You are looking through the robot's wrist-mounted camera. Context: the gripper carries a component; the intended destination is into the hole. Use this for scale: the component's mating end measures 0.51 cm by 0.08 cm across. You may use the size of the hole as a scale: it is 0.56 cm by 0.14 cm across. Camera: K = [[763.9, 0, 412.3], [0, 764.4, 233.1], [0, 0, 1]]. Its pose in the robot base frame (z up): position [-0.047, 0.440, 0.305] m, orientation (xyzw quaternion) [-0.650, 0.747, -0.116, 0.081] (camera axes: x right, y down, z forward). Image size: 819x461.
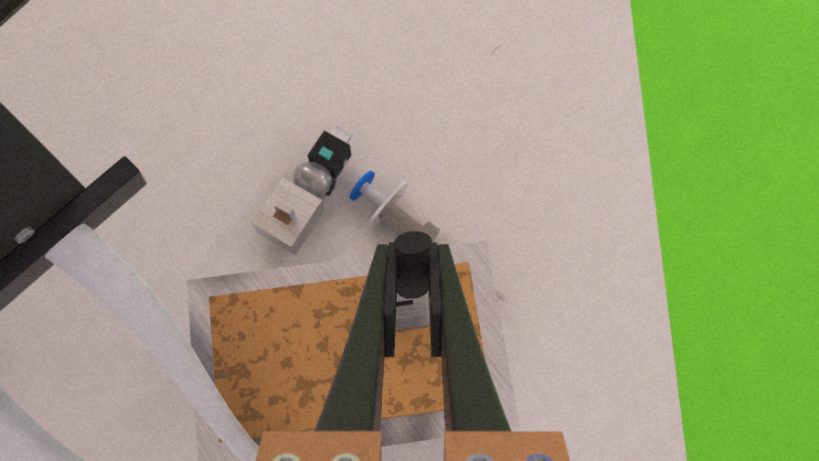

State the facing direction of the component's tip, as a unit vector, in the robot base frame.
[-0.16, -0.01, -0.99]
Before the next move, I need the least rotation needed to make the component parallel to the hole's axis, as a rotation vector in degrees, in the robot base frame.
[0, -9, 0]
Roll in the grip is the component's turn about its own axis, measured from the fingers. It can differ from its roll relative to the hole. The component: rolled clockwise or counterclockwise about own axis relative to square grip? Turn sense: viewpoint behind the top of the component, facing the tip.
counterclockwise
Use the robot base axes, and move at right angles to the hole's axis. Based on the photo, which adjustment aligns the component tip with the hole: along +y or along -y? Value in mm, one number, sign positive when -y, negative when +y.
-2.2
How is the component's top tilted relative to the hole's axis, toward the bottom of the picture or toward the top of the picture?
up
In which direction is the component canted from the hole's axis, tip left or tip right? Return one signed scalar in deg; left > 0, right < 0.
-2
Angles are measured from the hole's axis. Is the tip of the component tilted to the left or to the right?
The tip is tilted to the right.
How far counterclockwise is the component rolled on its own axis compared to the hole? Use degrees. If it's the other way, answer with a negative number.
-1
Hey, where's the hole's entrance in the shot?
(404, 303)
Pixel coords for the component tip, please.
(412, 297)
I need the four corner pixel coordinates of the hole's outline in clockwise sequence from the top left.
(394, 302), (412, 299), (413, 304), (395, 306)
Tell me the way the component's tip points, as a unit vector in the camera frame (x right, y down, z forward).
[0.00, 0.43, 0.90]
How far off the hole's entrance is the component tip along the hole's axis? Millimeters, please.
Can't tell exactly from nearly end-on: about 0 to 22 mm. A side view would help.
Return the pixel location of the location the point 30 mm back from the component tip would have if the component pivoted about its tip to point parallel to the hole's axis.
(416, 272)
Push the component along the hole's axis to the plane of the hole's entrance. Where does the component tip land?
(411, 304)
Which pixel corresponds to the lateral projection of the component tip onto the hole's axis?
(404, 296)
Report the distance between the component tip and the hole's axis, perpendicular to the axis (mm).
2.3 mm
